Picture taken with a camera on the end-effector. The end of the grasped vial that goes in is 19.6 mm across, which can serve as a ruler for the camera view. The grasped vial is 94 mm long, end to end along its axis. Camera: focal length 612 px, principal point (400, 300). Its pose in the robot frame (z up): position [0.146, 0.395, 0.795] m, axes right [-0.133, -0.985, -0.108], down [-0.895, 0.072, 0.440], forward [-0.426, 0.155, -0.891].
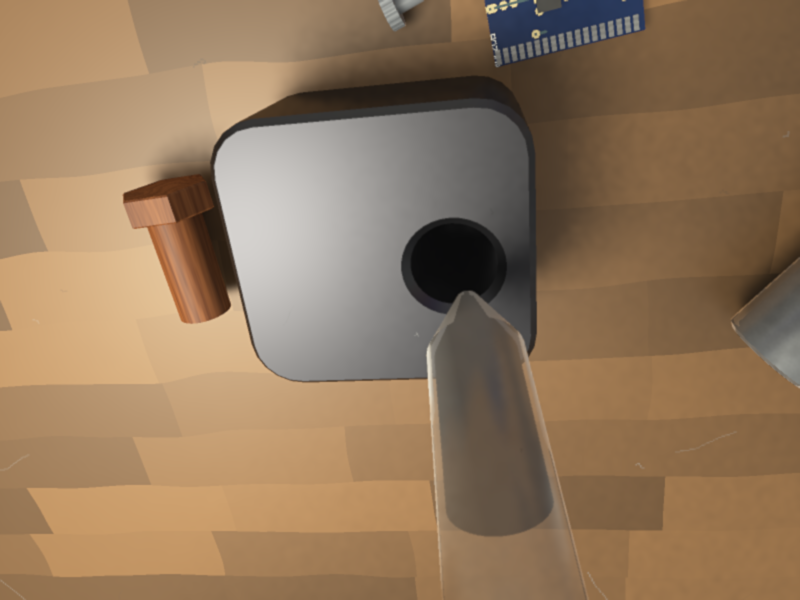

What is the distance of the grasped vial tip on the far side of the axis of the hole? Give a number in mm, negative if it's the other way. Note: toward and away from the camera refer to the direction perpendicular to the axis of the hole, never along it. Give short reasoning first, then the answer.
Tip at (467, 299), hole at (453, 268)
Gap along the axis ≈ 7.9 mm
Pushed straight in, it lands at (467, 284)
Its miss has a component of 16.0 px to the far side
Scale that way ≈ 3.95 px/mm
Offset = 16.0 / 3.95 = 4.1 mm
=> 4.1

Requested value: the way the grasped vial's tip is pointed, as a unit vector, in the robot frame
[0.22, 0.09, -0.97]

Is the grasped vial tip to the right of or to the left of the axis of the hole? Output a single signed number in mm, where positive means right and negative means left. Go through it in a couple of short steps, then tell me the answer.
Tip at (467, 299), hole at (453, 268)
Gap along the axis ≈ 7.9 mm
Pushed straight in, it lands at (467, 284)
Its miss has a component of 15.1 px right
Scale that way ≈ 4.34 px/mm
Offset = 15.1 / 4.34 = 3.5 mm
=> 3.5

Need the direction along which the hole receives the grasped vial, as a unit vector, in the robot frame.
[0.00, 0.00, -1.00]

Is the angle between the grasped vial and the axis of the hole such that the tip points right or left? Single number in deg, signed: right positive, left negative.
-7

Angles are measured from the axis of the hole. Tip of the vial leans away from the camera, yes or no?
No

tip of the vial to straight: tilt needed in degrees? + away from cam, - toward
+12°

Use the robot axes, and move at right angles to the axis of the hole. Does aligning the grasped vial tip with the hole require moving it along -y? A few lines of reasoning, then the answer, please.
Move right ≈ -3.5 mm, along [-0.13, -0.99, 0.00]
Move to the far side ≈ -4.0 mm, along [-0.99, 0.13, 0.00]
y: -3.5 × -0.99 + -4.0 × 0.13 = 2.9 mm
=> no

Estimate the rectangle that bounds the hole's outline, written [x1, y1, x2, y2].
[409, 226, 497, 307]

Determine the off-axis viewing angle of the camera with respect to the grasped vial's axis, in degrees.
39 degrees

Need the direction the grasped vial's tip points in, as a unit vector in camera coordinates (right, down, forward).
[-0.01, -0.62, 0.79]

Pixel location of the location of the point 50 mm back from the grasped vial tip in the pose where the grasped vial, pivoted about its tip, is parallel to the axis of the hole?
(464, 448)

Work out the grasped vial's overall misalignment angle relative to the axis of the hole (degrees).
14 degrees
